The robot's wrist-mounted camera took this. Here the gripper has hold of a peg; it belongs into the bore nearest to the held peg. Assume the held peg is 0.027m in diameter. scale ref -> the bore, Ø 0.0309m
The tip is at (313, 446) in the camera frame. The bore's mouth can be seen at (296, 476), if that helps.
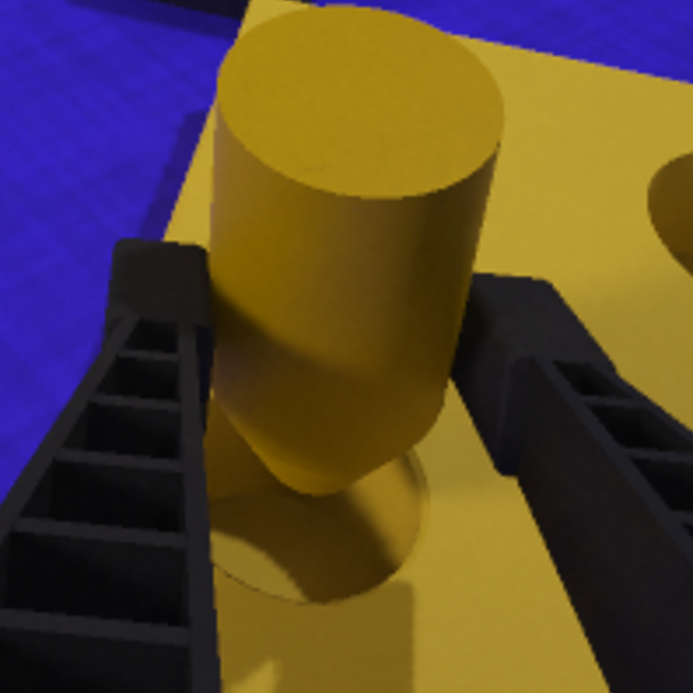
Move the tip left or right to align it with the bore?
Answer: left

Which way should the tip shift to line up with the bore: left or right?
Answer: left

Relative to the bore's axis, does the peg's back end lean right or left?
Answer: left

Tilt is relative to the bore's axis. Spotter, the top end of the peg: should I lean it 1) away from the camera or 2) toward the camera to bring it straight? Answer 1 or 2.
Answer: 1

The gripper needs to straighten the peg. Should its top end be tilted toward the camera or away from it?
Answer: away
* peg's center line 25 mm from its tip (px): (331, 307)
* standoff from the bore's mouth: 7.4 mm
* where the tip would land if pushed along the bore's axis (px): (304, 487)
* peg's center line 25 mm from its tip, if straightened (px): (345, 293)
